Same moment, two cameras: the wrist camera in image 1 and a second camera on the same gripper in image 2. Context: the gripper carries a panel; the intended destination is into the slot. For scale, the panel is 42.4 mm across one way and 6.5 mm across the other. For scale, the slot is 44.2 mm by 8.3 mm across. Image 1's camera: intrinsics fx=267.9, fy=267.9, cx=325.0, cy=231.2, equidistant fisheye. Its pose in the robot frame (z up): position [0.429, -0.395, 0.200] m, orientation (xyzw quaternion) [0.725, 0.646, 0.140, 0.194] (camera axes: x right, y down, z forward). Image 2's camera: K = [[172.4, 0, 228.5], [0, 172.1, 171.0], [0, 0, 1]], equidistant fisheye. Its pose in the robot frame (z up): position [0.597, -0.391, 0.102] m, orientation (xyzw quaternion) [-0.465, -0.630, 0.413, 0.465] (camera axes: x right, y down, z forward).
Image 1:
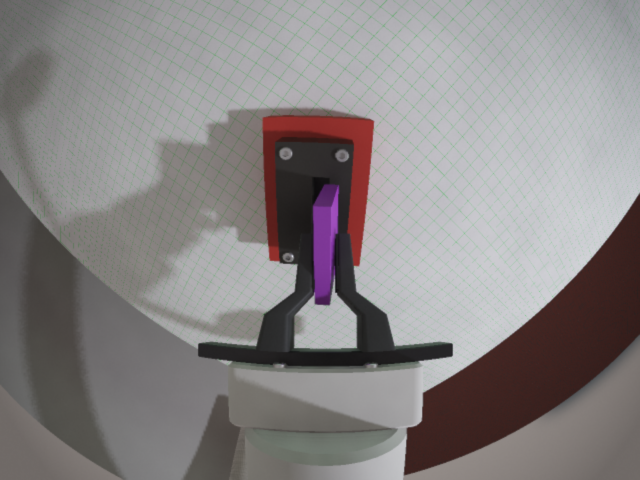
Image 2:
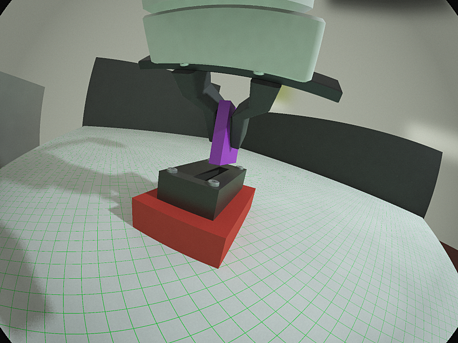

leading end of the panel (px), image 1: (330, 226)
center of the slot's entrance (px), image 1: (319, 218)
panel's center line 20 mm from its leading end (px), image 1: (326, 243)
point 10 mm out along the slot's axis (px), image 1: (318, 227)
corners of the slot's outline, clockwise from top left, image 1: (312, 177), (329, 178), (326, 254), (311, 253)
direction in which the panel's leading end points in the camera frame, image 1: [0.11, -0.38, 0.92]
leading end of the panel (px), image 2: (224, 163)
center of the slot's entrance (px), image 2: (214, 172)
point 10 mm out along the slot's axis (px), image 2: (216, 157)
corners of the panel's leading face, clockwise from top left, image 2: (208, 163), (227, 161), (235, 162), (219, 165)
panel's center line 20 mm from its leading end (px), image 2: (229, 133)
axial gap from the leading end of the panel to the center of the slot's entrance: 0.008 m
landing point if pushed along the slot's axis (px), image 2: (222, 174)
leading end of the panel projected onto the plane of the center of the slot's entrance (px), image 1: (331, 219)
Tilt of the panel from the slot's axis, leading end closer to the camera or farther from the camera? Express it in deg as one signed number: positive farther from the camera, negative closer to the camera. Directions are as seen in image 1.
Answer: 5
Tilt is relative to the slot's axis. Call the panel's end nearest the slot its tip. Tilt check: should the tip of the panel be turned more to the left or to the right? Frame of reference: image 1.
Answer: left
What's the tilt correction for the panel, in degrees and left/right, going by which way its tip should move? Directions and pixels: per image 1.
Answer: 4° left
